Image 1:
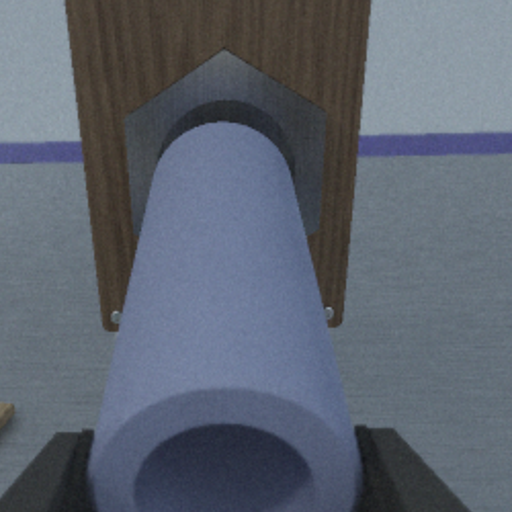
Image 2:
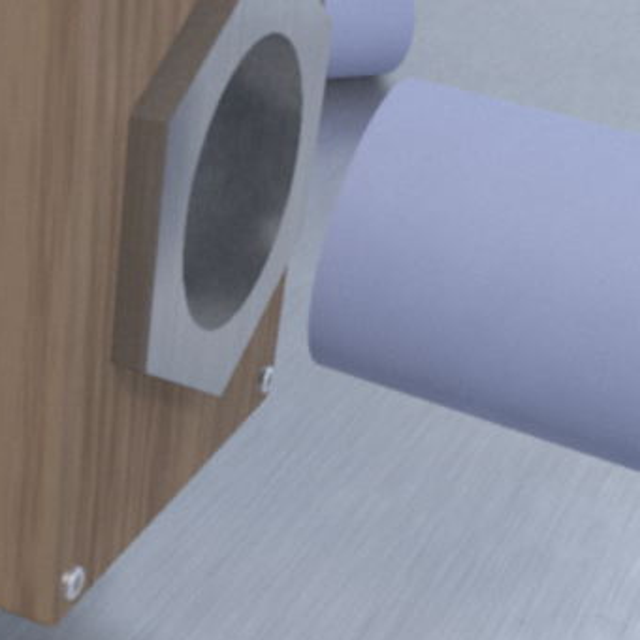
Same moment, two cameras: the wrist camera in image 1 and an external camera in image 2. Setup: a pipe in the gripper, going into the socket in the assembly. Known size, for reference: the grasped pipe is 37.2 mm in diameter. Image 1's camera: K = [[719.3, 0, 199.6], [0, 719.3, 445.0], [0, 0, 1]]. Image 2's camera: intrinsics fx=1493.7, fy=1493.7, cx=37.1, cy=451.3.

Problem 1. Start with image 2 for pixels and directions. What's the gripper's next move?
Swing the pipe's tail end 3.2° toward the top of the picture, pivoting on its tip. Move the pipe 1.4 mm toward the top of the picture. Then guide it straight in.
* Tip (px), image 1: (221, 197)
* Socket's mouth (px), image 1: (225, 176)
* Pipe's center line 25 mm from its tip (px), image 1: (222, 233)
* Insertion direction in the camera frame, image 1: [0.02, -0.57, 0.82]
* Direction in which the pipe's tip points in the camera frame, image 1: [0.02, -0.62, 0.79]
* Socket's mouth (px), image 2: (246, 185)
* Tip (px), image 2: (367, 224)
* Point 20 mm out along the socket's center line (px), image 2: (393, 219)
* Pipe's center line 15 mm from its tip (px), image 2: (483, 258)
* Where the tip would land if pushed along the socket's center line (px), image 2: (241, 195)
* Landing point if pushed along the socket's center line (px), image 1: (221, 180)
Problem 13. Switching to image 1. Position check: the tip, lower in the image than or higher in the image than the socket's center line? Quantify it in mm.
Lower, 1.1 mm
